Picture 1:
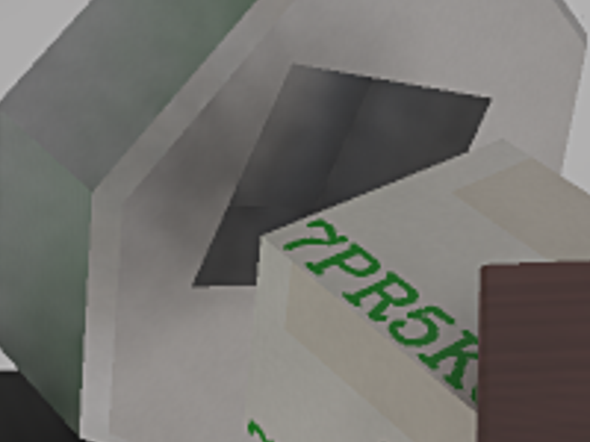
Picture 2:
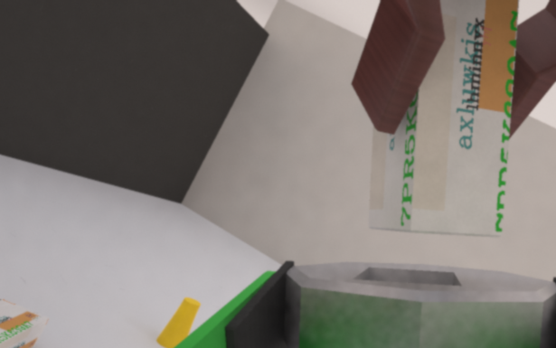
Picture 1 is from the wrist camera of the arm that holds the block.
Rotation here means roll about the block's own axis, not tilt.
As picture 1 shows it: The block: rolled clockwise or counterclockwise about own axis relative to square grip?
Clockwise
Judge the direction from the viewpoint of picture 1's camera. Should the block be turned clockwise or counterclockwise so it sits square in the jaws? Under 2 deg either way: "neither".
Counterclockwise
